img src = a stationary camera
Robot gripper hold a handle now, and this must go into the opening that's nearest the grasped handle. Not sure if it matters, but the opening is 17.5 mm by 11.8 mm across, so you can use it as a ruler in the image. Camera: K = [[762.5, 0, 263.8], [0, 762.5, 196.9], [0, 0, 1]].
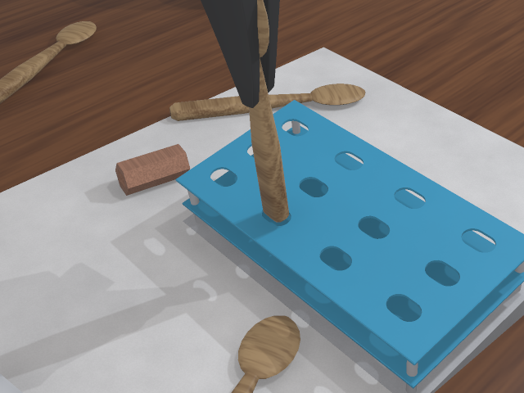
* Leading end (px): [276, 216]
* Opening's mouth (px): [276, 214]
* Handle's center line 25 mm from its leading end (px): [271, 182]
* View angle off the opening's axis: 43°
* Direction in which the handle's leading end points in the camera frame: [0.11, 0.70, 0.71]

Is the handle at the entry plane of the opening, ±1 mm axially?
Yes
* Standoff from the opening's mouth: 0.5 mm
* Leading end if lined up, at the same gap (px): [276, 214]
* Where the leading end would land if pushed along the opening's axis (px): [276, 217]
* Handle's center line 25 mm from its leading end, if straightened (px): [271, 182]

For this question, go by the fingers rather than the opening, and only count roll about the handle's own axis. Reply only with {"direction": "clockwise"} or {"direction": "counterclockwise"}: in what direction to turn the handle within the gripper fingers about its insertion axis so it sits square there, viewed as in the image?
{"direction": "counterclockwise"}

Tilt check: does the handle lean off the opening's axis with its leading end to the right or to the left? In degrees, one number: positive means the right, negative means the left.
0

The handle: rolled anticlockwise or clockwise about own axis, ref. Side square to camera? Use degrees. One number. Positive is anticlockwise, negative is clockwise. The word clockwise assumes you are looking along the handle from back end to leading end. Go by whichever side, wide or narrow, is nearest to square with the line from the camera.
+36

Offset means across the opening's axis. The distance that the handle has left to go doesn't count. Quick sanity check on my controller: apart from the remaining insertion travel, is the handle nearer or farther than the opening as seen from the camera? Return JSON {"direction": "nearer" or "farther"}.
{"direction": "nearer"}

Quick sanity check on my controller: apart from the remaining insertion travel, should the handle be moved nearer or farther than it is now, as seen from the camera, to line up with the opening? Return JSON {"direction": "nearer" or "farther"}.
{"direction": "farther"}
